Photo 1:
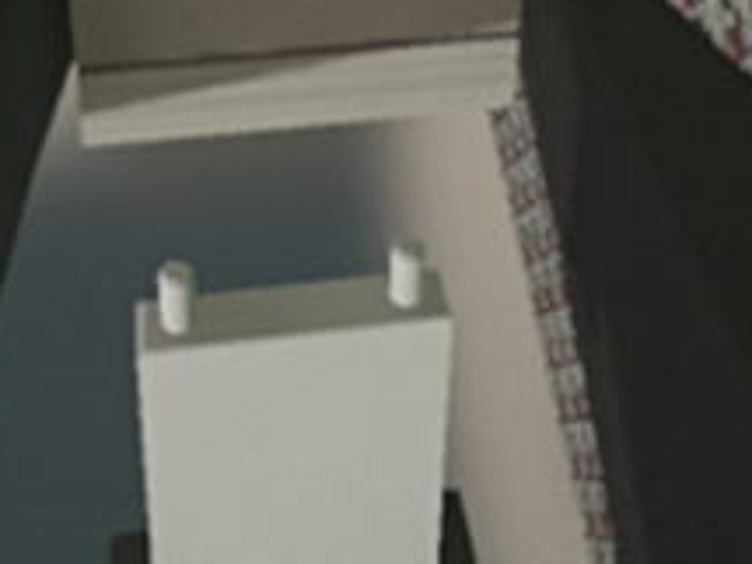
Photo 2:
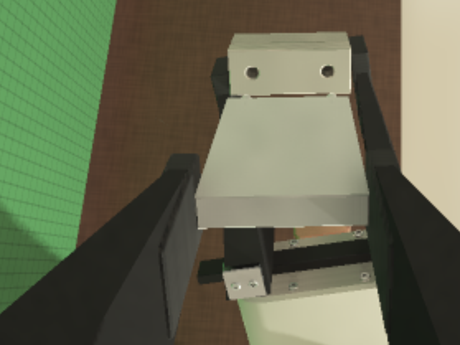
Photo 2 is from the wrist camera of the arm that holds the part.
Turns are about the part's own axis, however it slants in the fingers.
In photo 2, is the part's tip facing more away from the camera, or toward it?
Away
